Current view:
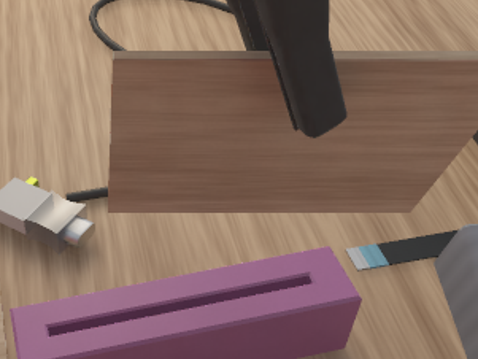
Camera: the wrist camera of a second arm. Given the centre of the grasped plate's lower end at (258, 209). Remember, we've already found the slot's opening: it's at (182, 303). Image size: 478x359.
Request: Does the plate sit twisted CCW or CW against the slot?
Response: It sits twisted 12° CW.
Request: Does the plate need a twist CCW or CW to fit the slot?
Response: It needs a 12° twist CCW.
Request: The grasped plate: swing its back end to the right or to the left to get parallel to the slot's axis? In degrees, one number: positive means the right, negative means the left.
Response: -6
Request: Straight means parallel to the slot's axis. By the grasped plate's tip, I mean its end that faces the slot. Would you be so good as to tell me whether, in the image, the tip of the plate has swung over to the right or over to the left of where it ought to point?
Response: It has swung 6° over to the left.
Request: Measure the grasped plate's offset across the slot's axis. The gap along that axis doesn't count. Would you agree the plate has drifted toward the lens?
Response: No
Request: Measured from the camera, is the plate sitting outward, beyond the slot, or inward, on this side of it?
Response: Outward
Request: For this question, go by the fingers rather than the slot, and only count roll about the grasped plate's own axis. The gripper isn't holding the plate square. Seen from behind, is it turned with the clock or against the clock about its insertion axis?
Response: It's turned with the clock.
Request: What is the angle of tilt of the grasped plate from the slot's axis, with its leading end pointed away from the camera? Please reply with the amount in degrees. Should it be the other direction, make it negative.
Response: 16
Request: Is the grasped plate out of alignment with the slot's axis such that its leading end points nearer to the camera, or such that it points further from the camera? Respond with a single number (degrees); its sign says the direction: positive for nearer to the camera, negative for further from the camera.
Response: -16
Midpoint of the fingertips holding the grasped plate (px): (303, 109)
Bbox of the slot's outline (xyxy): [48, 274, 312, 335]
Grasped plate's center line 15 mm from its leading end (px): (273, 172)
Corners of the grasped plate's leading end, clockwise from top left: (111, 205), (404, 205), (405, 213), (111, 213)
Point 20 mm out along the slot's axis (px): (184, 250)
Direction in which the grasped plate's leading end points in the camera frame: [0.00, 0.43, 0.90]
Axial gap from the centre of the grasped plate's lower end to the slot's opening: 28.0 mm
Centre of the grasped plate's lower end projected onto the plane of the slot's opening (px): (245, 288)
